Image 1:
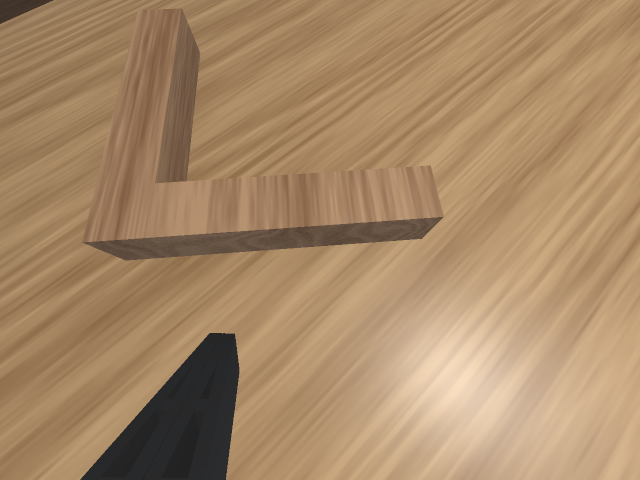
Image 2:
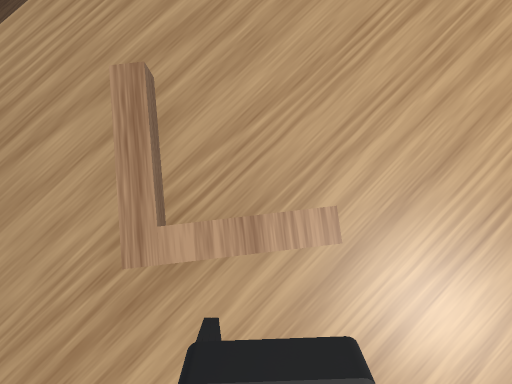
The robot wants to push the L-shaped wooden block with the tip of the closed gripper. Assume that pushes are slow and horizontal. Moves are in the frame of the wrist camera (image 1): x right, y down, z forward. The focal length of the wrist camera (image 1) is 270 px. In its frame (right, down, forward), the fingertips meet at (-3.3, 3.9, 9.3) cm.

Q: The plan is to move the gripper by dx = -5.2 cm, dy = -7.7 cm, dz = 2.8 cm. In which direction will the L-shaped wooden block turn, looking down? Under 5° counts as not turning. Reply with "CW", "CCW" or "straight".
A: CW

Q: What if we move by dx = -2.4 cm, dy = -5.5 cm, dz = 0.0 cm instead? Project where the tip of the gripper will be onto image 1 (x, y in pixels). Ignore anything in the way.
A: (156, 192)

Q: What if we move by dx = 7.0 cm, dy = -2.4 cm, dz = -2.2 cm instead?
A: (461, 297)
